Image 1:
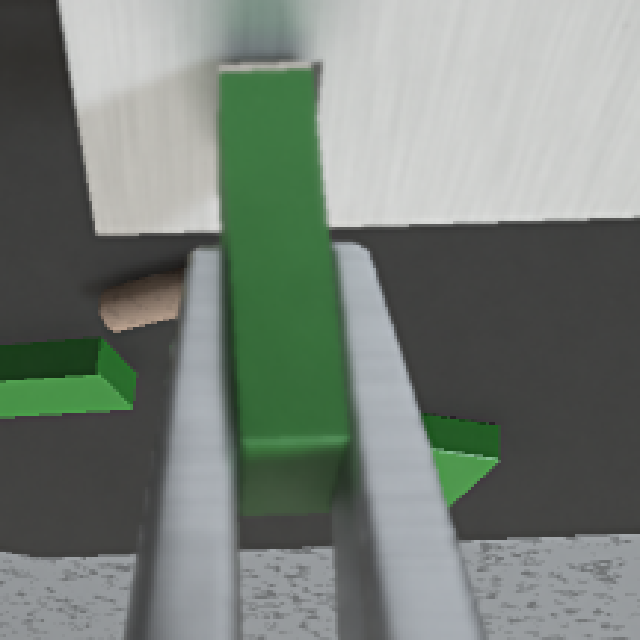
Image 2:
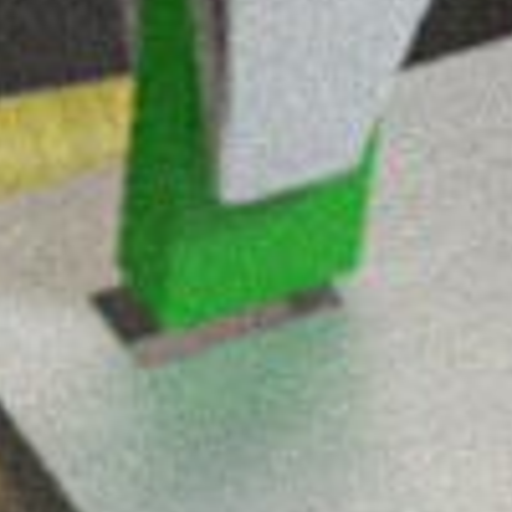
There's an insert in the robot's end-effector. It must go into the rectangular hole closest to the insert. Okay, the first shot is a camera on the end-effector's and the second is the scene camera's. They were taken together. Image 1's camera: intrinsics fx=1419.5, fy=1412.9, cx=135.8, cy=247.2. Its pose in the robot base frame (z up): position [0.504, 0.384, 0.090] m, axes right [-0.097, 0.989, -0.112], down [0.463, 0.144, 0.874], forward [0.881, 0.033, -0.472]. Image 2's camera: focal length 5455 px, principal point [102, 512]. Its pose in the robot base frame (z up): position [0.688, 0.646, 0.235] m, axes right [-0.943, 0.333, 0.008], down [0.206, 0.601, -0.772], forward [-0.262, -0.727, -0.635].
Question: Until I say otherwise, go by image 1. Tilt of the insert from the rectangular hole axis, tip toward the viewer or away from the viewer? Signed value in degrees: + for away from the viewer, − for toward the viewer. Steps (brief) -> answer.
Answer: Tip at [261, 123]
20 mm back along its center line: [281, 377]
If it were straight, that would be at [277, 377]
The difference has a component of 0.1 px away from the viewer
At about 6.07 px/mm, that's 0.1 / 6.07 = 0.0 mm
Its tail end leans asin(0.0 / 20) = 0° that way
=> 0
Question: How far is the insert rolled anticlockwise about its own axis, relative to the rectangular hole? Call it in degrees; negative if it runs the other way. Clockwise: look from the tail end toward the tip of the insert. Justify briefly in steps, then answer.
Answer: Across its tip, its midline runs from [218, 124] to [305, 121]
Matched to the rectangular hole, that would run from [218, 125] to [305, 121]
So it's rolled about 1° clockwise
=> -1
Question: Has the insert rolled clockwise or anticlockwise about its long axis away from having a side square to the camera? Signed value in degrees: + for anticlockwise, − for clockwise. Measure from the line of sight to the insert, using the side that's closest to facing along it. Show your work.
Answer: Across its tip, its midline runs from [218, 124] to [305, 121]
Square to the camera, that would run from [218, 126] to [305, 119]
So it's rolled about 4° clockwise
=> -4
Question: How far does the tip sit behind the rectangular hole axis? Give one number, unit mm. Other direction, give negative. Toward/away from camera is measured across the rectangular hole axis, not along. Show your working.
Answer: Image 1: tip at [261, 123], rectangular hole at [268, 121]
Image 2: tip at [236, 271], rectangular hole at [215, 299]
Let g be the gap along the axis, d the offset away from image 1's camera, and s the offset to the right in image 1
s ≈ -0.5 mm
In image 1 it looks 0.1 mm out along the axis: 0.83 g + 0.55 d = 0.1
In image 2 it looks 1.9 mm out along the axis: 0.73 g - 0.41 d - 0.55 s = 1.9
Solving: g = 1.3 mm, d = -1.7 mm
=> -1.7
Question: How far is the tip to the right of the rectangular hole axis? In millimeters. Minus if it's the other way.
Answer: -0.5
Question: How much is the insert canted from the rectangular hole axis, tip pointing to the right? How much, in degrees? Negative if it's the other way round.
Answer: -1
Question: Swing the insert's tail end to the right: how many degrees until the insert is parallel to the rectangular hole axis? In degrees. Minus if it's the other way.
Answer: -1
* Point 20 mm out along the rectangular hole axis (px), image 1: [284, 370]
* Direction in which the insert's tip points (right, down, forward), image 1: [-0.02, -0.88, 0.48]
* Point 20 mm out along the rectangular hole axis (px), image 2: [242, 53]
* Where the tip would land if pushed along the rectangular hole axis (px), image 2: [235, 285]
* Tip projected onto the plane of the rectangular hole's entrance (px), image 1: [261, 109]
